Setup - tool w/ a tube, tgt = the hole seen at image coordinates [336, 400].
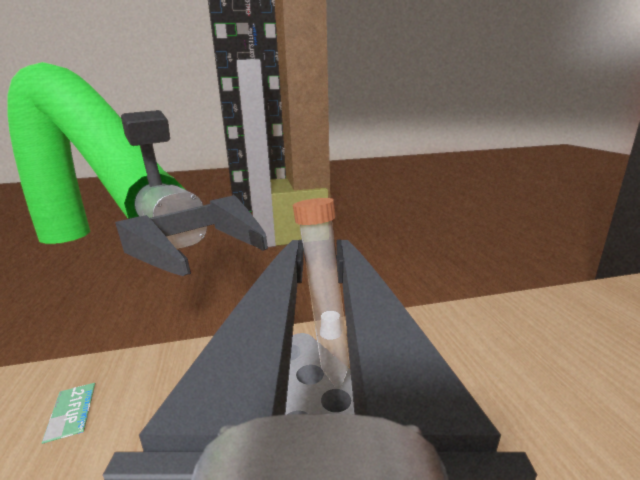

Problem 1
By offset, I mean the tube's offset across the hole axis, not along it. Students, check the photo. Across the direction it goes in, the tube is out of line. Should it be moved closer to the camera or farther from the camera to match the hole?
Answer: Closer
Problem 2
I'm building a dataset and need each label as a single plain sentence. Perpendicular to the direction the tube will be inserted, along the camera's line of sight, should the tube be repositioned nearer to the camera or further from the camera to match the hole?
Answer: It should be repositioned nearer to the camera.
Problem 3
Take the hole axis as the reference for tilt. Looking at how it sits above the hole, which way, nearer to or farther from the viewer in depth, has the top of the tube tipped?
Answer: Away from the viewer
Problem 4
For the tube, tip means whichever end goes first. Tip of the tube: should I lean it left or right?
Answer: Left.
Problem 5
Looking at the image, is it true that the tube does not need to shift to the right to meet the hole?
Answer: Yes
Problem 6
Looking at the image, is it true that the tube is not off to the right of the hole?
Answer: No
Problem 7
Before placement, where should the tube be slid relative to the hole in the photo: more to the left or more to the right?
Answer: It should be slid more to the left.
